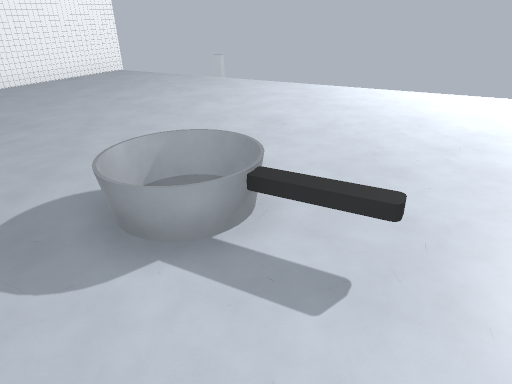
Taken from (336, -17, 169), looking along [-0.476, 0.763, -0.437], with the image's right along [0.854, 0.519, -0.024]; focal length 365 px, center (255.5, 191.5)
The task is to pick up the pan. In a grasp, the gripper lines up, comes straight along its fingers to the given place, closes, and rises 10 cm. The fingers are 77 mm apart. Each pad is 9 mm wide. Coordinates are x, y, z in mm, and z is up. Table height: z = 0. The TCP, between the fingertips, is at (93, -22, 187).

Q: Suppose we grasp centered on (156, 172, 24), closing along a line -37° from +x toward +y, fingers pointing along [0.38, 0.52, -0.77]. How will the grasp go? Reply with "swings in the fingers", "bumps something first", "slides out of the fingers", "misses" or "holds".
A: swings in the fingers
